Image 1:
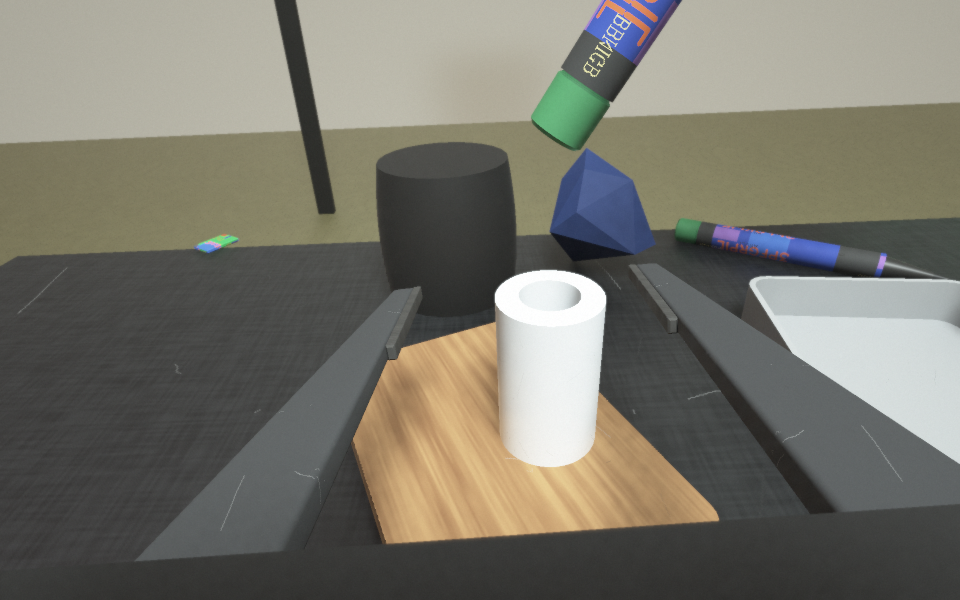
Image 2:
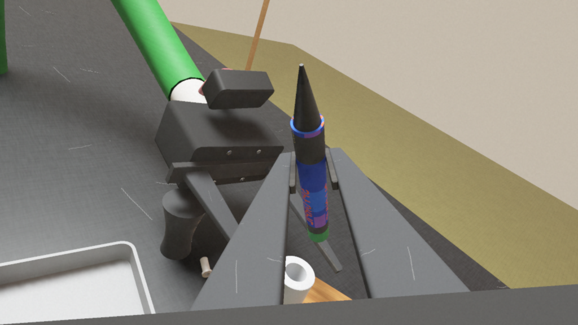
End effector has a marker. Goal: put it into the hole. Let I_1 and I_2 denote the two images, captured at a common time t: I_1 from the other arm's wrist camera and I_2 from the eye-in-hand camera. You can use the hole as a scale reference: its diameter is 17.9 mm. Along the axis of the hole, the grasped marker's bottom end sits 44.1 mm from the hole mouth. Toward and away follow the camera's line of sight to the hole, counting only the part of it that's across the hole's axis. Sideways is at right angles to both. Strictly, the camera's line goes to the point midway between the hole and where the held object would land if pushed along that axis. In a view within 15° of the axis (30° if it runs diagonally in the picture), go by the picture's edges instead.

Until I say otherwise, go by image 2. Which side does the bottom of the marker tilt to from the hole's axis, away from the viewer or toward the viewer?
away
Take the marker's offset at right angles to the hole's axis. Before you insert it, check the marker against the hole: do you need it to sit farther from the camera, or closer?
Farther
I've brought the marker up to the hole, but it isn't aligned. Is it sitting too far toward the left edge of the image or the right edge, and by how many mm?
The right edge, 1.3 mm
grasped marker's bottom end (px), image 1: (553, 136)
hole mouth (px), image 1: (549, 294)
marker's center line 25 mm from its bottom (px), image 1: (616, 39)
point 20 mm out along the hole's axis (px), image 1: (551, 229)
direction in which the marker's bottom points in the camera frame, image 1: [-0.51, 0.74, 0.43]
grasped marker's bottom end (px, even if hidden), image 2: (318, 233)
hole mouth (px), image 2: (296, 272)
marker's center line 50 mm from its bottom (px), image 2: (314, 194)
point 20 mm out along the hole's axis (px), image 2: (305, 254)
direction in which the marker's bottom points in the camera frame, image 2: [0.12, 0.62, 0.78]
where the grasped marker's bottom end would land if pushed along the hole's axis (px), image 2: (297, 273)
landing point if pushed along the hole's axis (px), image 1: (550, 292)
